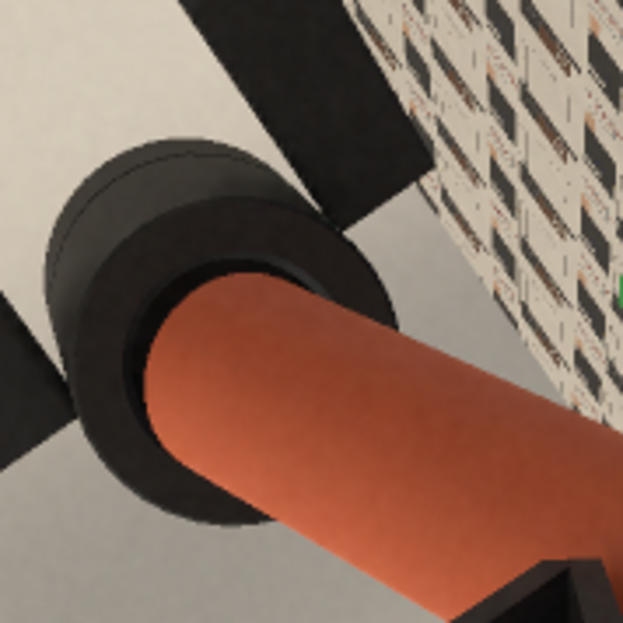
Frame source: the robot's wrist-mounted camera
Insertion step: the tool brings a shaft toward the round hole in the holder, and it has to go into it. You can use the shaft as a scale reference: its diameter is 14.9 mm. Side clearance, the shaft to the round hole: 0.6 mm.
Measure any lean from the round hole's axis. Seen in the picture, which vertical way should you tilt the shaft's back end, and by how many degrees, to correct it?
Up, 5°
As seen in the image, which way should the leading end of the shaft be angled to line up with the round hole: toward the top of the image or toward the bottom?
bottom
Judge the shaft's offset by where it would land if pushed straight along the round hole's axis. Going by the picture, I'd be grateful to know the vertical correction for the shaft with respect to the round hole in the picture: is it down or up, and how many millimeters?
Down, 1.9 mm
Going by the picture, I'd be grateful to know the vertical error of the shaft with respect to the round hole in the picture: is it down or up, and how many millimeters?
Up, 1.9 mm
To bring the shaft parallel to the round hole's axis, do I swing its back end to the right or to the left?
left
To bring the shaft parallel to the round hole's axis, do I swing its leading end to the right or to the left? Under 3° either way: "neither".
right
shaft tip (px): [239, 375]
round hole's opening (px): [237, 364]
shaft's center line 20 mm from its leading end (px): [381, 449]
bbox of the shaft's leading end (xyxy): [144, 272, 331, 476]
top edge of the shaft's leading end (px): [240, 273]
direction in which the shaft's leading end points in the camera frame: [-0.53, -0.32, 0.79]
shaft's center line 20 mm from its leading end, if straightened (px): [275, 435]
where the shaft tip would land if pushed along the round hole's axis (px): [219, 341]
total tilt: 21°
